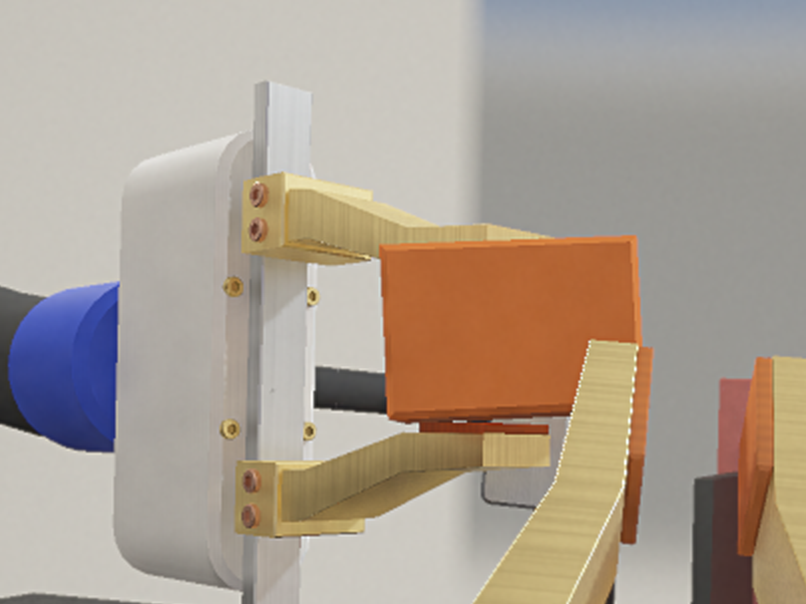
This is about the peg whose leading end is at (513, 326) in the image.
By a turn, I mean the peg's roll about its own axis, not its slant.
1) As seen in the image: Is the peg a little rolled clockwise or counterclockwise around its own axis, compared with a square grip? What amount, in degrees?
Counterclockwise, 4 deg
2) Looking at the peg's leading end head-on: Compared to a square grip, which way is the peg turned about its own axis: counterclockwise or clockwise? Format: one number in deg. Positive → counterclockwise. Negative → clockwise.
+4
